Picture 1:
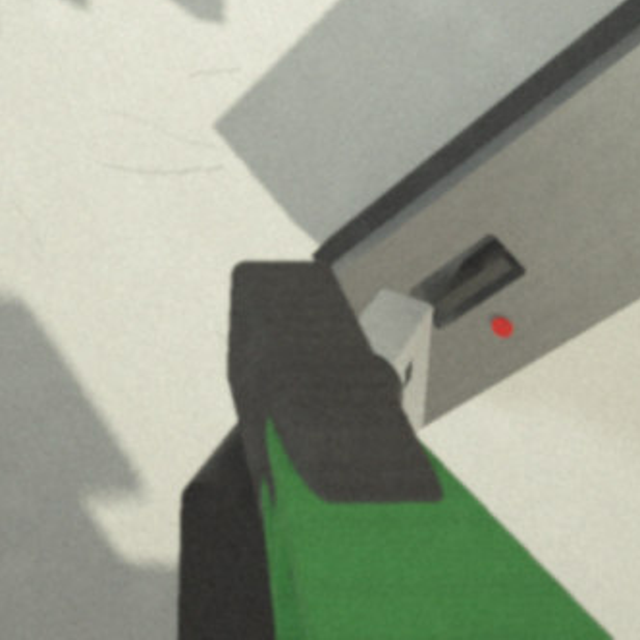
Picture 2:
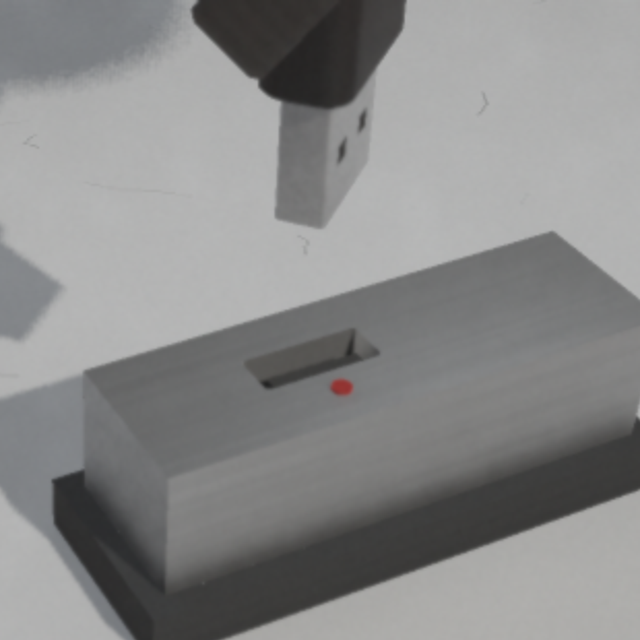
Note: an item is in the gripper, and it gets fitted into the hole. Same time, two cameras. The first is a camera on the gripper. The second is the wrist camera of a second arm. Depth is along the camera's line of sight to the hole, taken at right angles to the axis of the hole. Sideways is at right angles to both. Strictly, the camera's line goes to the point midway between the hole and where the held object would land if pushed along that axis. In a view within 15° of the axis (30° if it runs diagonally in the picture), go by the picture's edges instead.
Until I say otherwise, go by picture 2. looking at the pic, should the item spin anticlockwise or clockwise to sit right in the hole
clockwise
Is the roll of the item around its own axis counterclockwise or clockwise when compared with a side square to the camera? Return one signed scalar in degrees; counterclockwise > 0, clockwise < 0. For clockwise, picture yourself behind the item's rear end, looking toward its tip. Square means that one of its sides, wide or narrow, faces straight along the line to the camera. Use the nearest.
-17
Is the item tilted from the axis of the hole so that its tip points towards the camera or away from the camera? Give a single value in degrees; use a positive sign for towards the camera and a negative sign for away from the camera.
-1
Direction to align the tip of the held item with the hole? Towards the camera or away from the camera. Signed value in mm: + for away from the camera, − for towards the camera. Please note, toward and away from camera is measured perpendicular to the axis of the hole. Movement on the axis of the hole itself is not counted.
-0.9
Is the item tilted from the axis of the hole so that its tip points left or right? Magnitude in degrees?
Right, 1°
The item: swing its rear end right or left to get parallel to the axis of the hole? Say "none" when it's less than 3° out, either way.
none
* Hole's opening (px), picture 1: [464, 282]
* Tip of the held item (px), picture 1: [402, 356]
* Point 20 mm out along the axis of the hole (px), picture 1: [400, 385]
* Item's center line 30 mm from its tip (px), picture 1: [239, 597]
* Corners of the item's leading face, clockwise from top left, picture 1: [382, 286], [433, 303], [423, 426], [373, 405]
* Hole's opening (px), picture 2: [311, 358]
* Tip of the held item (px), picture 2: [322, 190]
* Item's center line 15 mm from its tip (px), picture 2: [334, 25]
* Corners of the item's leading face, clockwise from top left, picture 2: [320, 152], [369, 162], [323, 231], [273, 221]
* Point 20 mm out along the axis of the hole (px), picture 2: [331, 165]
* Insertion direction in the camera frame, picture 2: [0.02, 0.71, 0.70]
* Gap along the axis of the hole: 17.0 mm
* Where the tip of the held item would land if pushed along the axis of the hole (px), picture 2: [305, 351]
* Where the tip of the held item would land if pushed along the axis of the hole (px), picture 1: [456, 273]
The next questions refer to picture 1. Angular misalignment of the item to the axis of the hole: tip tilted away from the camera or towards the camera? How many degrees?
Towards, 1°
